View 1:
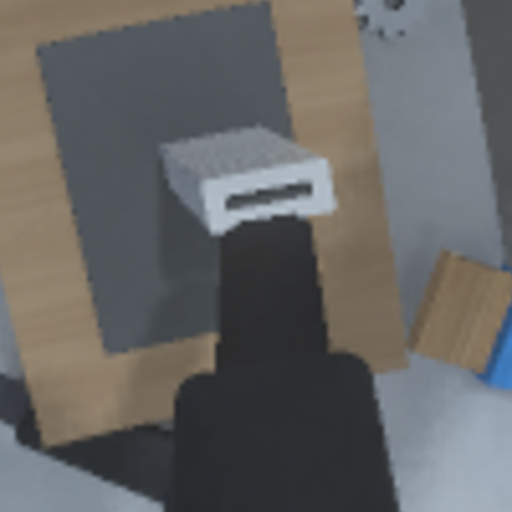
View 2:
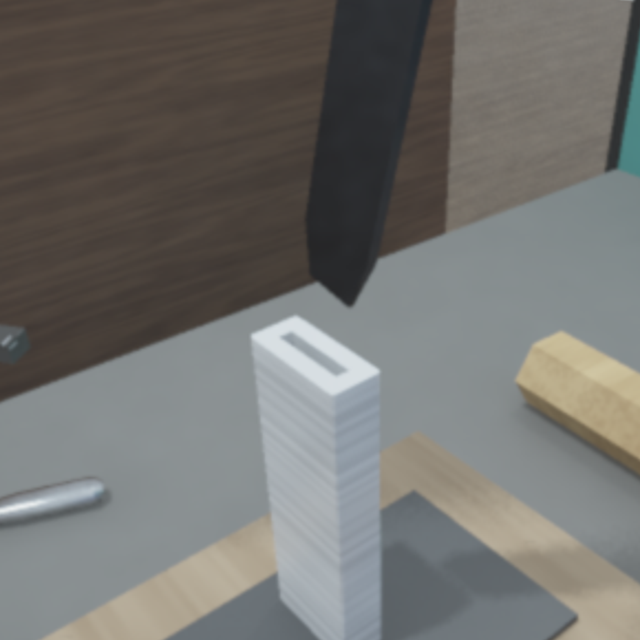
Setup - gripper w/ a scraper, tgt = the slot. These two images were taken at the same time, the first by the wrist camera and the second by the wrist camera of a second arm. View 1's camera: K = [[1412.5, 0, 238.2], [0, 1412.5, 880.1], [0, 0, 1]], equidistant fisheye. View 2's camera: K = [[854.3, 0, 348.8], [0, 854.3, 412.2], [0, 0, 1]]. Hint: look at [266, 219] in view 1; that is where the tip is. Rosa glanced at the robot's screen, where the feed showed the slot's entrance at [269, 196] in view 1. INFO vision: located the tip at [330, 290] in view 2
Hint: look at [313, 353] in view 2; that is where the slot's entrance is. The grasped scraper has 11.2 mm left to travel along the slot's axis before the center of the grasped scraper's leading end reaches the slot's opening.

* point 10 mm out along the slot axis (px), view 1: [280, 204]
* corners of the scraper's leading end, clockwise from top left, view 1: [236, 222], [294, 212], [295, 217], [237, 226]
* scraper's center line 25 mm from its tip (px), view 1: [268, 268]
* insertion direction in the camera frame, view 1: [-0.15, -0.58, 0.80]
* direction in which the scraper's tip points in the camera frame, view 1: [0.00, -0.68, 0.73]
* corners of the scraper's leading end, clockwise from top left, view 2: [309, 275], [314, 273], [353, 306], [348, 308]
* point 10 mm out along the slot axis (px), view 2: [309, 294]
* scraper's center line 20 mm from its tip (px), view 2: [354, 158]
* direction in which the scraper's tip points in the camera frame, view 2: [-0.16, 0.74, 0.66]
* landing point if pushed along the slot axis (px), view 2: [333, 356]
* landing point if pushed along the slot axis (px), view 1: [254, 209]

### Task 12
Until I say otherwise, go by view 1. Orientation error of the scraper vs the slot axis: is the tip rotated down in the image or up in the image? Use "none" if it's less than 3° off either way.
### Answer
up

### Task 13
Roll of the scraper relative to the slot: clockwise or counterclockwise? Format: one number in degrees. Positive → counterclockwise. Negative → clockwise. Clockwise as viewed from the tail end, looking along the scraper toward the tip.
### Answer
0

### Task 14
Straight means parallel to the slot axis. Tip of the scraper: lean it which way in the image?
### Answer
Left

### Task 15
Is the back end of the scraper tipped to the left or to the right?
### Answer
left

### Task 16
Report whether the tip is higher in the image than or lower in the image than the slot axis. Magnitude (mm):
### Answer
2.2 mm lower

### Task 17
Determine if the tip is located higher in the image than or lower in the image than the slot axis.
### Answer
lower
